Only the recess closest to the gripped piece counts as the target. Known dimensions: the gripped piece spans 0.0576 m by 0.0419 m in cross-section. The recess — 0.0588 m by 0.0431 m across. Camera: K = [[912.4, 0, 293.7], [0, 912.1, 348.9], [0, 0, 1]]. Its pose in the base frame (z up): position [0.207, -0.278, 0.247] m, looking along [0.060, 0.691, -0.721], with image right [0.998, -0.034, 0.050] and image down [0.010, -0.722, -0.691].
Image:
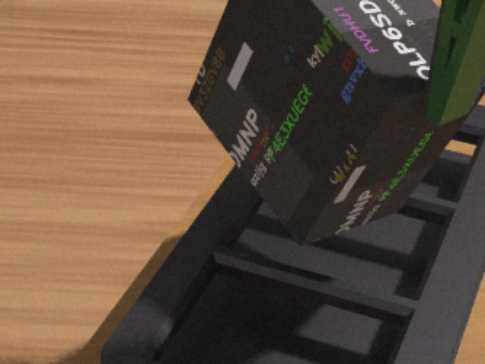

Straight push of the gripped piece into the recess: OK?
No. Swing the gripped piece's back end 21 degrees to the left and 6 degrees further from the camera, pivoting on its lower end. Roll it 30 degrees anticlockwise, as seen from its back end. Move the gripped piece 16 mm to the right and 6 mm nearer to the camera. Then slide it straight in.

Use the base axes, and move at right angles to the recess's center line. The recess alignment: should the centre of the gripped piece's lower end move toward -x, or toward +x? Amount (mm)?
+x, 15 mm

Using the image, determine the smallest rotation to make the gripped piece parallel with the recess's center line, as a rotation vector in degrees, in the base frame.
[-8, -20, 0]

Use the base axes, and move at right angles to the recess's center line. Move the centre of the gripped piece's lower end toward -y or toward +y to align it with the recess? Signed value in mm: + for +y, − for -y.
-7

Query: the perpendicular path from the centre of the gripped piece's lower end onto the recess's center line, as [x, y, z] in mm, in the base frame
[15.1, -7.1, 0.0]
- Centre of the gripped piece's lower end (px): (294, 157)
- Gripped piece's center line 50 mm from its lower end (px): (370, 22)
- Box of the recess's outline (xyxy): [225, 166, 448, 295]
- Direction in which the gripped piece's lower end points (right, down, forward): [-0.39, 0.54, 0.74]
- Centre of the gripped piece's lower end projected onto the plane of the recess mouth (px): (291, 211)
